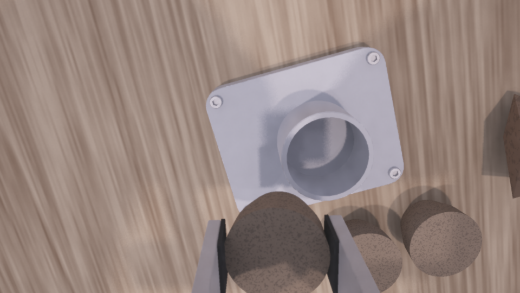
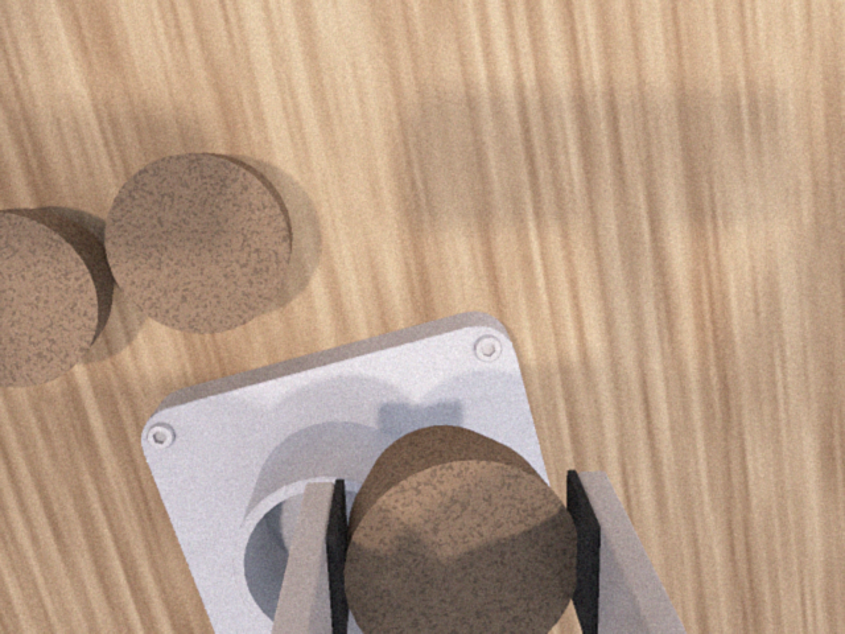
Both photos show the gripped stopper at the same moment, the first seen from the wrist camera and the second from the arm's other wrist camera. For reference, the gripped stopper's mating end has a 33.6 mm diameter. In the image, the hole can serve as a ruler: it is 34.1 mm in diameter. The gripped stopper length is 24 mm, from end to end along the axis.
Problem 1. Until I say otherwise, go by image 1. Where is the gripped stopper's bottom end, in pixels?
(279, 222)

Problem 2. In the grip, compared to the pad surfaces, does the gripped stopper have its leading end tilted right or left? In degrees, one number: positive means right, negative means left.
6

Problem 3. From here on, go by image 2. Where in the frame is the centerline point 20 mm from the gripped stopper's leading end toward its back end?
(459, 555)

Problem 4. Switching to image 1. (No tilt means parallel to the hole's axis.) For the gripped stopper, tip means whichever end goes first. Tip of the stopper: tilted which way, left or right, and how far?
6° to the right

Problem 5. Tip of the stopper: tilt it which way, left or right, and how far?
6° to the left

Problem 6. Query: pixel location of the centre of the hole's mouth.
(327, 157)

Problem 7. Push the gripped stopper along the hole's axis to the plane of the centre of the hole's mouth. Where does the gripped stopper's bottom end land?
(277, 208)

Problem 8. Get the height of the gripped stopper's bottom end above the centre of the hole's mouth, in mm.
13 mm

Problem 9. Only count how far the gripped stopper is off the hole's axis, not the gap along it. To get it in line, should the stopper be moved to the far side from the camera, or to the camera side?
To the camera side, 14 mm.

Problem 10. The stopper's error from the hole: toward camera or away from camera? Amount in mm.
Away from camera, 14 mm.

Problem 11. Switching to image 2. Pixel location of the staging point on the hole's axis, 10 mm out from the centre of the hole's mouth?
(326, 596)

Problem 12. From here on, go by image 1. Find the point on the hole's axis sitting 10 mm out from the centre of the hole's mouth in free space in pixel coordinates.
(332, 165)

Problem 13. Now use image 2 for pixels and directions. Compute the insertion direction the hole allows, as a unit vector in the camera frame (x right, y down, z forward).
[-0.02, -0.27, 0.96]

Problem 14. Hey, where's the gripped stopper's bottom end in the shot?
(439, 495)

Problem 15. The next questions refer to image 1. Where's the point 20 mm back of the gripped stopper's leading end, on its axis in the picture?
(276, 249)

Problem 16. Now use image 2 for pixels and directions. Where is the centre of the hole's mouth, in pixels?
(330, 567)

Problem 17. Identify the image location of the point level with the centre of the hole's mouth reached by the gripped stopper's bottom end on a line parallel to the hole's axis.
(436, 462)

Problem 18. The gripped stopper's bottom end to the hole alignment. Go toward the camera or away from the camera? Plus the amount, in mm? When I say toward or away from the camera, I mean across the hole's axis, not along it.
Away, 23 mm

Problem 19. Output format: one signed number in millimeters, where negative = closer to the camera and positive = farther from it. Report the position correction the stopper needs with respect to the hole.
23

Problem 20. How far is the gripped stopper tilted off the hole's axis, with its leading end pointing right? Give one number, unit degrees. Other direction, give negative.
-6

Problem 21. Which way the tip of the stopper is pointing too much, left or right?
It points too much to the left.
